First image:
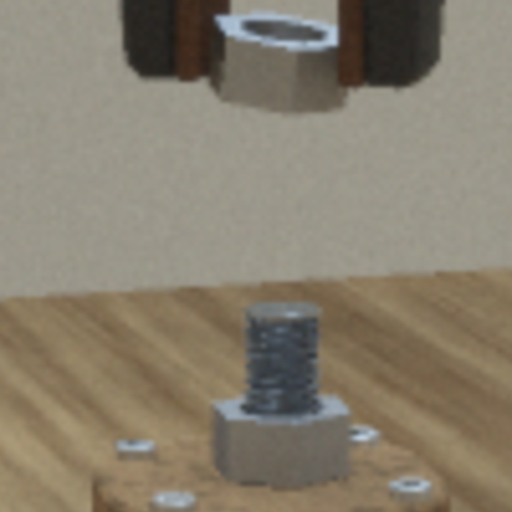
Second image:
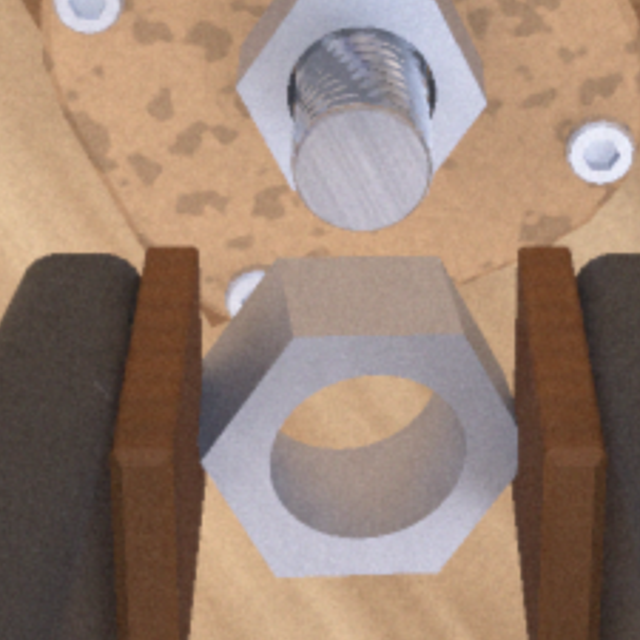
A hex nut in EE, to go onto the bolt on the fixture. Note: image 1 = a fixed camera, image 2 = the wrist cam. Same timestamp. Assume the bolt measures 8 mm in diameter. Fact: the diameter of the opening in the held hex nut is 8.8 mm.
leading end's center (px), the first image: [275, 96]
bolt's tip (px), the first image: [282, 307]
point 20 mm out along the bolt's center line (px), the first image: [282, 112]
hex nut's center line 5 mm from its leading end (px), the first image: [281, 48]
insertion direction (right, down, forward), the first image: [-0.01, 0.99, 0.17]
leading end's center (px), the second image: [347, 371]
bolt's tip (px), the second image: [361, 171]
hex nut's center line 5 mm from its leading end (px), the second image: [362, 434]
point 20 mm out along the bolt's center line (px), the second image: [362, 354]
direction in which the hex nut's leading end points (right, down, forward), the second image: [-0.14, -0.44, 0.89]
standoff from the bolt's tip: 22 mm
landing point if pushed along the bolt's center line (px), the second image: [348, 171]
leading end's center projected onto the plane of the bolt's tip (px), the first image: [275, 307]
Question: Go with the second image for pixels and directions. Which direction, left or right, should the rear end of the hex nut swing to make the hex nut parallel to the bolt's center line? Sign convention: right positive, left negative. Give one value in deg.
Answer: -8
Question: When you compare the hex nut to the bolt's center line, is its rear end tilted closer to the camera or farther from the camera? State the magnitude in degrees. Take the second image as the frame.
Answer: farther, 4 degrees
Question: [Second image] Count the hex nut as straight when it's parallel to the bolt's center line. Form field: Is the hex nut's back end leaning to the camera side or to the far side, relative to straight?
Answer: The back end leans 4° to the far side.
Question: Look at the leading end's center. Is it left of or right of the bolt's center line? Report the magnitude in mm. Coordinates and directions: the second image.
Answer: left, 1 mm
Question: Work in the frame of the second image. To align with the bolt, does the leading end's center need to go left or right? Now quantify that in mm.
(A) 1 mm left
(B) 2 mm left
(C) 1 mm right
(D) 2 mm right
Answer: C
